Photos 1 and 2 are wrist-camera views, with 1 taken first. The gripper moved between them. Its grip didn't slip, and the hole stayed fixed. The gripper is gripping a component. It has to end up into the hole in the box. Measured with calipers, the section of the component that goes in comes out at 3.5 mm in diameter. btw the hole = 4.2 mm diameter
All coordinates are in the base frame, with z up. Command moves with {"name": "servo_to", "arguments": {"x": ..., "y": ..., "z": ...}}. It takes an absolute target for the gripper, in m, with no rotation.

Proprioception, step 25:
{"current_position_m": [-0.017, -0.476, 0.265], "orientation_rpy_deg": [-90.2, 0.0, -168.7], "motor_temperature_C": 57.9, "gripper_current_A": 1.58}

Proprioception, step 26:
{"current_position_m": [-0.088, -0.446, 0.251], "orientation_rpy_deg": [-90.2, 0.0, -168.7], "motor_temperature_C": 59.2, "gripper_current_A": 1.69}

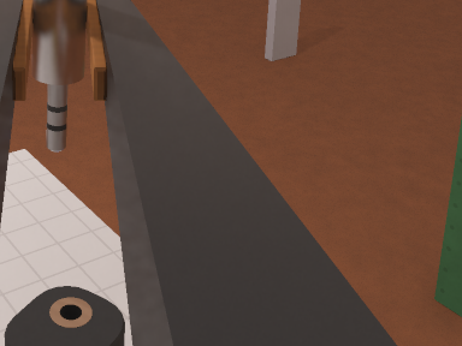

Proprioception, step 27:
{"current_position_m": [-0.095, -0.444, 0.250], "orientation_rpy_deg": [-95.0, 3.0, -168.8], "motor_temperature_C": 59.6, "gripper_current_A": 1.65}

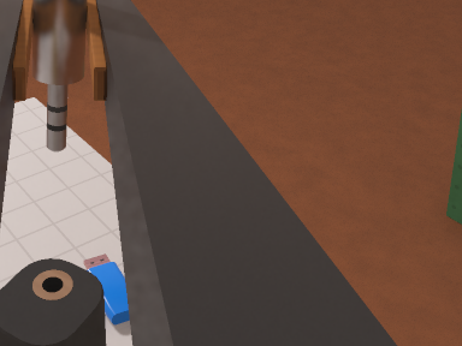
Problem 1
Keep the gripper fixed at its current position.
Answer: {"name": "servo_to", "arguments": {"x": -0.095, "y": -0.444, "z": 0.250}}
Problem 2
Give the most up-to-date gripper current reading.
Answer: 1.65 A
